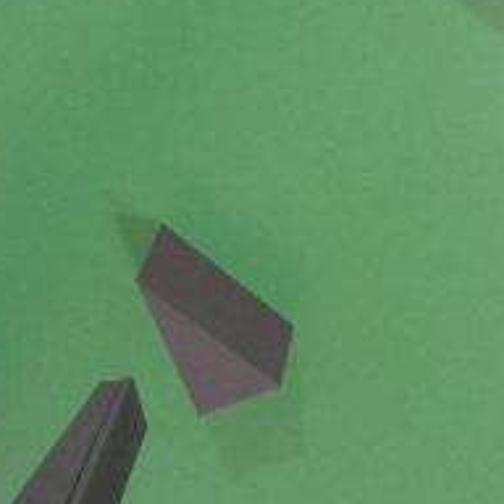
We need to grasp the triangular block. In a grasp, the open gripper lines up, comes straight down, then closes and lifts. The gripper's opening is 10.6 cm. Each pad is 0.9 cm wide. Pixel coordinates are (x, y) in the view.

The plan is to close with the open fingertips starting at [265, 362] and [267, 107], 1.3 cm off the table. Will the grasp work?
No
